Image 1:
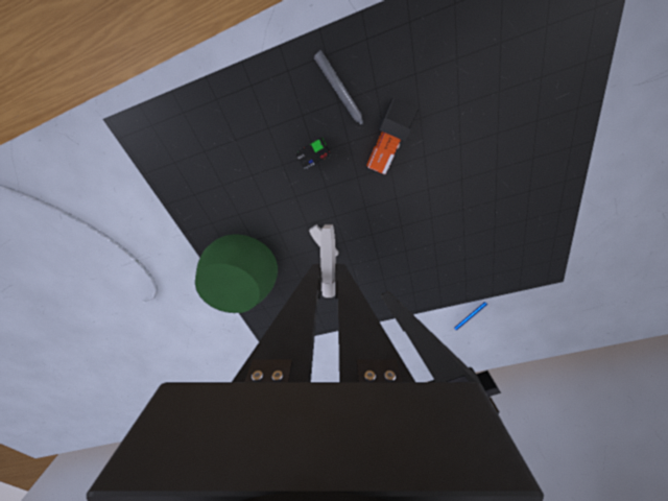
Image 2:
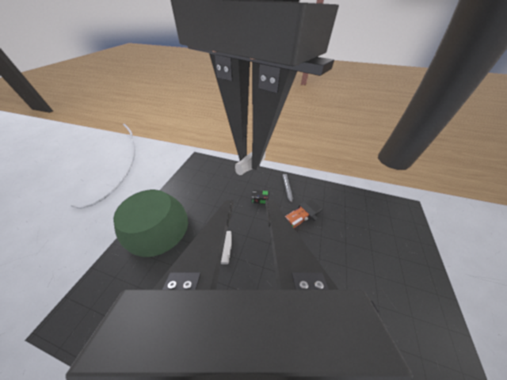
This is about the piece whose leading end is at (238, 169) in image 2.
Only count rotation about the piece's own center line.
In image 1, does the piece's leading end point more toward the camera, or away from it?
away
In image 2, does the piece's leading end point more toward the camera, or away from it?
toward
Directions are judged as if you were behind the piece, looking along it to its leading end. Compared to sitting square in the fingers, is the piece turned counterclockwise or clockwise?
clockwise
